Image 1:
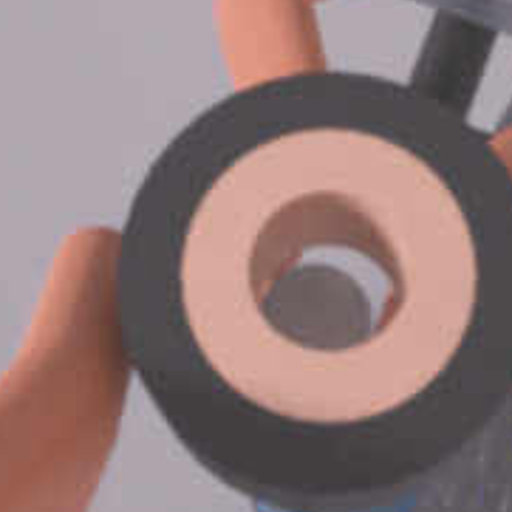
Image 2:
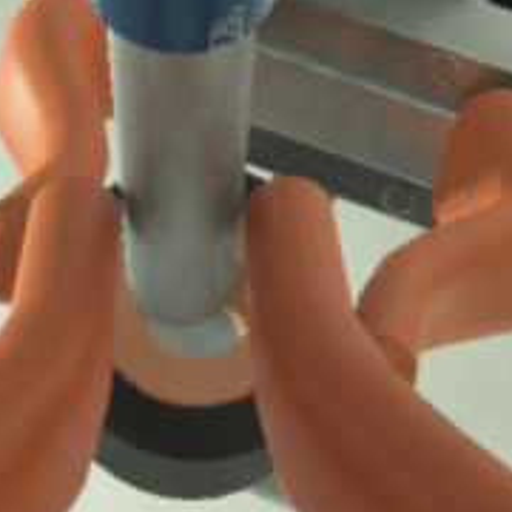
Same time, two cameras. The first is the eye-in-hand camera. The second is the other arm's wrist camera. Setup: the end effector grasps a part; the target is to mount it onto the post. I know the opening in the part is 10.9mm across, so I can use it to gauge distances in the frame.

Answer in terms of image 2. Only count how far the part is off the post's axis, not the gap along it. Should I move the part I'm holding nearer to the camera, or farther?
I should move it nearer.
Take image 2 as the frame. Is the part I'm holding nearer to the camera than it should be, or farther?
It's farther than it should be.
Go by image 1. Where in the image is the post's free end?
(314, 320)
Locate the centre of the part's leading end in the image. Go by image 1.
(328, 316)
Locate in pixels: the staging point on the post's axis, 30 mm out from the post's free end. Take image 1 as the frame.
(329, 224)
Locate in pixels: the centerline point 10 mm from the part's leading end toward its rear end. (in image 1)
(328, 287)
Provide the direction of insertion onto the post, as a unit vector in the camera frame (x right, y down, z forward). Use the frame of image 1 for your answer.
[-0.05, 0.43, 0.90]
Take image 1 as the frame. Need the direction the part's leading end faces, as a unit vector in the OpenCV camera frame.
[-0.01, 0.44, 0.90]
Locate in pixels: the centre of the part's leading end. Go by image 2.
(196, 299)
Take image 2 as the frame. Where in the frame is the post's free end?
(182, 273)
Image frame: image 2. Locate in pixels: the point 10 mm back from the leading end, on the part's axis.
(192, 334)
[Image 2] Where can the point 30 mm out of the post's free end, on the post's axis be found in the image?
(182, 382)
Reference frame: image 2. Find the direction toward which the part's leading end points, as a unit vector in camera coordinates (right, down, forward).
[0.04, -0.58, -0.81]
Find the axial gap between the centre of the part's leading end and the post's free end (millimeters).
10.2
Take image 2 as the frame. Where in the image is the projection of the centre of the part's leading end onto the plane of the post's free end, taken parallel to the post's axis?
(197, 257)
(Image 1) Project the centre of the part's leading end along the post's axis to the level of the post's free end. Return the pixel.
(323, 342)
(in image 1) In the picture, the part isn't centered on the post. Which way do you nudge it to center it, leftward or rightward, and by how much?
Leftward, 0.8 mm
